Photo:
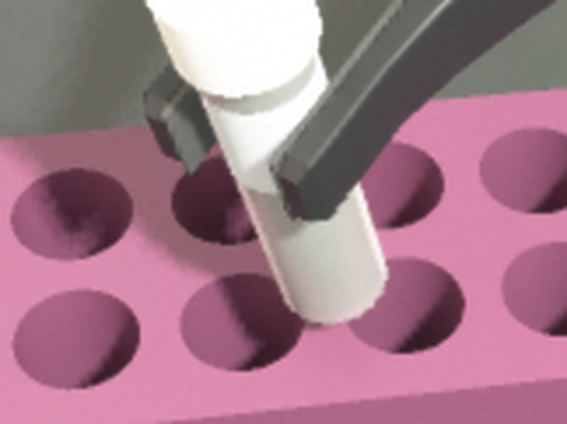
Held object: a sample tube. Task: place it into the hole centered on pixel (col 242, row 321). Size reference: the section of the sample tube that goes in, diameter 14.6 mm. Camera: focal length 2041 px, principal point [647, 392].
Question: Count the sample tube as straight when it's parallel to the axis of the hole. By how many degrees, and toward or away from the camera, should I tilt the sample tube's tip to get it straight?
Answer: 4 degrees, toward the camera.
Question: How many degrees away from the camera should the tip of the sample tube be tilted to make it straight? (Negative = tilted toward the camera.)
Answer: -4°
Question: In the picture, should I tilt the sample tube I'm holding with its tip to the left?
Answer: Yes
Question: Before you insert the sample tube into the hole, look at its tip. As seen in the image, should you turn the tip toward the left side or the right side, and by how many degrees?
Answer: The left side, 9 degrees
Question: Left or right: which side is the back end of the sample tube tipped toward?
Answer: Left
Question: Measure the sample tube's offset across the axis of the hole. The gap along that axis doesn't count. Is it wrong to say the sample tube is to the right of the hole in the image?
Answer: No
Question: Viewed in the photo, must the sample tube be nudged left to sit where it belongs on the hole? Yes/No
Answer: Yes
